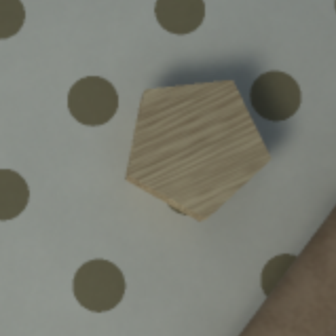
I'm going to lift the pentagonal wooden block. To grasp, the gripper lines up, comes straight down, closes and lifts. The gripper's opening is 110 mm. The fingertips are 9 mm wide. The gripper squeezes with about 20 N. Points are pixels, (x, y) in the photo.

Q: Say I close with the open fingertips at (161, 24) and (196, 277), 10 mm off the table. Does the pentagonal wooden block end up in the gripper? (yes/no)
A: yes
